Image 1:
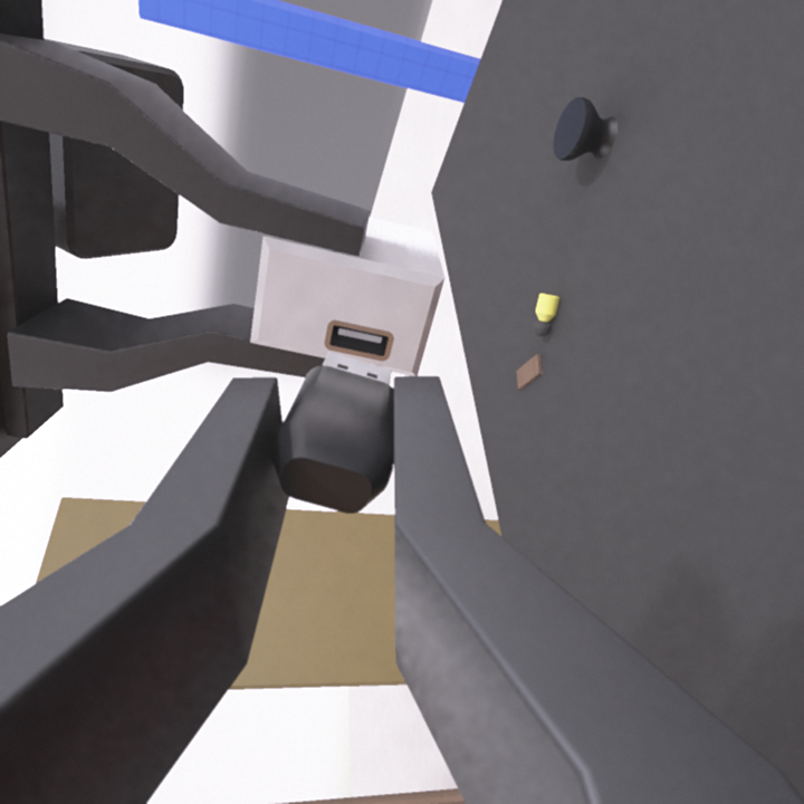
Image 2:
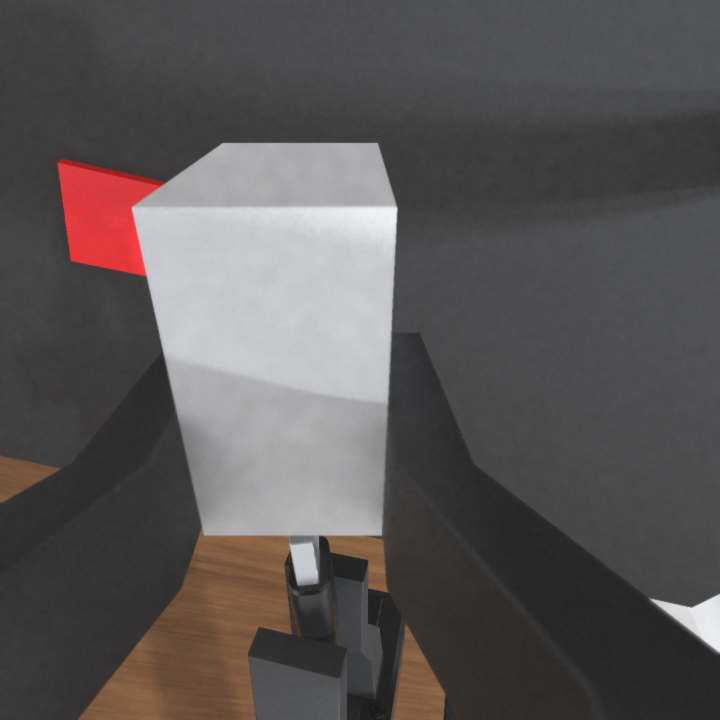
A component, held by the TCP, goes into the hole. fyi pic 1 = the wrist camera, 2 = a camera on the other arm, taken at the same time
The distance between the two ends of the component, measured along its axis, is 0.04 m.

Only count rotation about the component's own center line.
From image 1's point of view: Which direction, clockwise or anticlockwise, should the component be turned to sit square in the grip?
Anticlockwise
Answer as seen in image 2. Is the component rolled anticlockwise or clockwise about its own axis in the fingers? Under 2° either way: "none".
Anticlockwise
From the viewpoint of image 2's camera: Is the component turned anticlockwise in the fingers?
Yes
